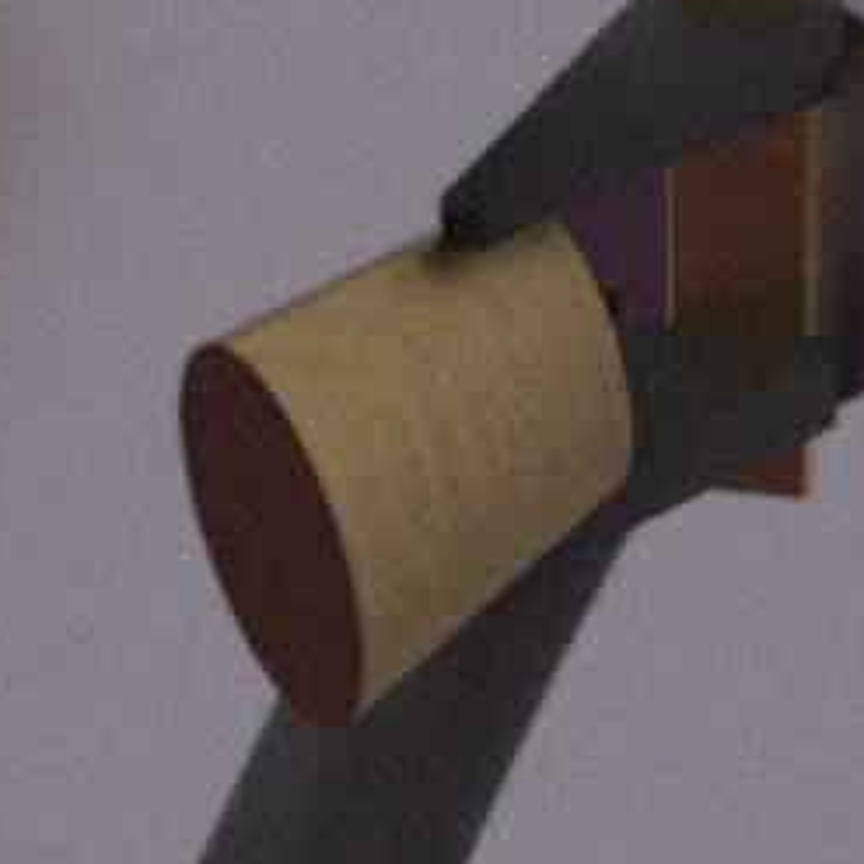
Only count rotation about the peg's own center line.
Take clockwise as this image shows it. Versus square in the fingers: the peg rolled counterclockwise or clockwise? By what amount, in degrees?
19° counterclockwise

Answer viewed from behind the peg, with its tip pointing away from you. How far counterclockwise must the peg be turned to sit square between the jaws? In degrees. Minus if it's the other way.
19

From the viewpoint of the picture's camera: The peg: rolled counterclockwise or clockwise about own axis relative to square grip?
counterclockwise

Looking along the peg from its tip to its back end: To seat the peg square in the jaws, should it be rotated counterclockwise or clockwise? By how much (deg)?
19° clockwise
